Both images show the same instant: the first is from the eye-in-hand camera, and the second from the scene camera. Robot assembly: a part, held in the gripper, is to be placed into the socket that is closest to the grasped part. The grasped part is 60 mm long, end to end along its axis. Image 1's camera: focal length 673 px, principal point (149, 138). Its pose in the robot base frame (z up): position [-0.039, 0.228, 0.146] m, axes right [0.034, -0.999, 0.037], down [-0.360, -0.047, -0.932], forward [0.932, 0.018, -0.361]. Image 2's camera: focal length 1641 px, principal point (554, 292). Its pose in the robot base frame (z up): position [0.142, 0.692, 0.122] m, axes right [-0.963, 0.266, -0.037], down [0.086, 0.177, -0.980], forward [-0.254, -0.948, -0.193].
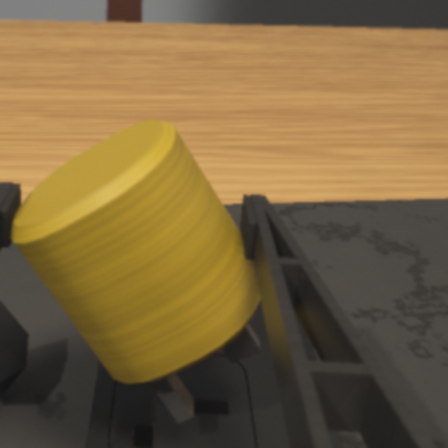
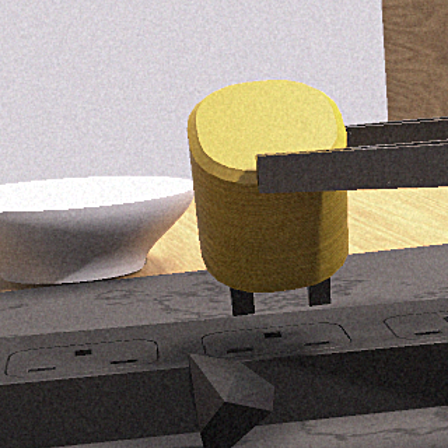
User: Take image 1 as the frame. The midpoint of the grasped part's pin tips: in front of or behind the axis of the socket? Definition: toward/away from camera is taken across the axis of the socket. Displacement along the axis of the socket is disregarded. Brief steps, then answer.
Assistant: Image 1: tip at (219, 366), socket at (182, 404)
Image 2: tip at (276, 284), socket at (275, 339)
Let g be the gap along the axis, d the offset away from image 1's camera, and s the offset to the right in image 1
s ≈ 8.7 mm
In image 1 it looks 9.7 mm out along the axis: 0.74 g + 0.68 d - 0.02 s = 9.7
In image 2 it looks 1.5 mm across the axis (right is positive): -1.0 d = 1.5
Solving: g = 14.7 mm, d = -1.5 mm
Answer: in front
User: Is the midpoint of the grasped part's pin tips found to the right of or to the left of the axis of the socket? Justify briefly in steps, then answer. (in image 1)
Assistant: Tip at (219, 366), socket at (182, 404)
Gap along the axis ≈ 14.8 mm
Pushed straight in, it lands at (215, 412)
Its miss has a component of 34.1 px to the right
Scale that way ≈ 3.91 px/mm
Offset = 34.1 / 3.91 = 8.7 mm
Answer: right
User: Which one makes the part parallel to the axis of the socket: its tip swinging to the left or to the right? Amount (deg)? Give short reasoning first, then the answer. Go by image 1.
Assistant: Tip at (219, 366)
50 mm back along its center line: (112, 206)
If it were straight, that would be at (236, 183)
The difference has a component of 123.3 px to the left
At about 4.43 px/mm, that's 123.3 / 4.43 = 27.8 mm
Its top leans asin(27.8 / 50) = 34° that way, so its tip points to the right
Answer: left, 34°
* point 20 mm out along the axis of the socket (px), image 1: (186, 340)
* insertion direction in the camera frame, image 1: [-0.04, 0.93, 0.36]
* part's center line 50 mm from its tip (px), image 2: (268, 153)
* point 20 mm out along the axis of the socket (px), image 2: (270, 272)
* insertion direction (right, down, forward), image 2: [0.04, 0.98, 0.19]
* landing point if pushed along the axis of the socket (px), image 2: (280, 332)
